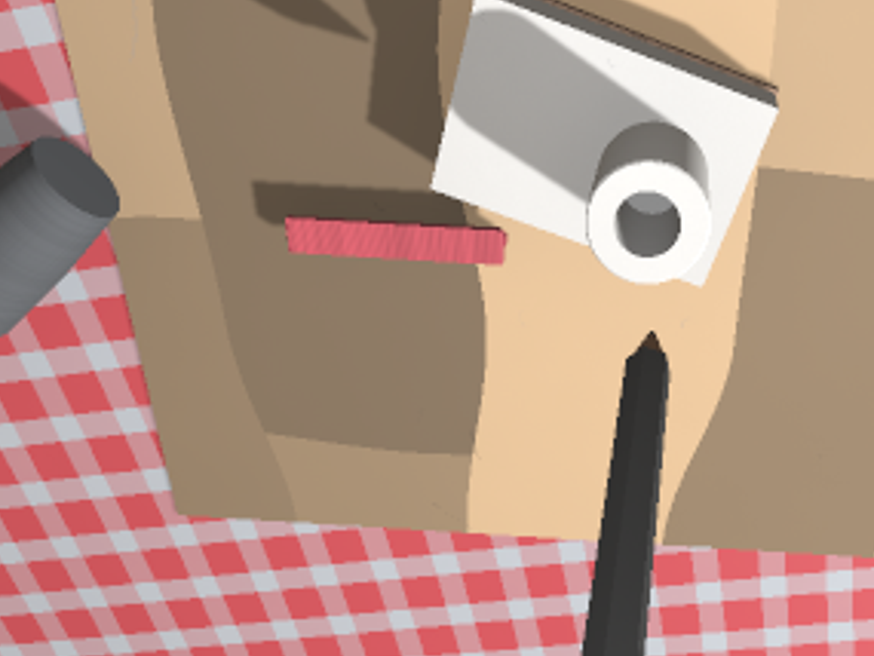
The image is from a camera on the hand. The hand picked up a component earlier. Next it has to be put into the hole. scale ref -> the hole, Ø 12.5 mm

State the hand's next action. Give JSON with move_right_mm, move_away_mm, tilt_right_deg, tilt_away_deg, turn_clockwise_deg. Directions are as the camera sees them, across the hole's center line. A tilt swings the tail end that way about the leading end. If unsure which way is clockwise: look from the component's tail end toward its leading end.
{"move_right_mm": -2.8, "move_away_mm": -15.8, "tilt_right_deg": 1, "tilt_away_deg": -7, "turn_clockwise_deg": 0}
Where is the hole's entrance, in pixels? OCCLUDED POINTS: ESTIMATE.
(647, 225)
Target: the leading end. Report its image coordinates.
(652, 332)
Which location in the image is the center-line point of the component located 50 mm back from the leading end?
(630, 513)
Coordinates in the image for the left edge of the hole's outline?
(613, 222)
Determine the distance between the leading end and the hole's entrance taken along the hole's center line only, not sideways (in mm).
12 mm
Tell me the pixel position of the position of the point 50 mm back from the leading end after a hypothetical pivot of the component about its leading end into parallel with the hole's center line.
(639, 482)
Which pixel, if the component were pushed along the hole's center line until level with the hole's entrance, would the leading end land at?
(654, 306)
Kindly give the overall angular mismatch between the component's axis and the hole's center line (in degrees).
7 degrees
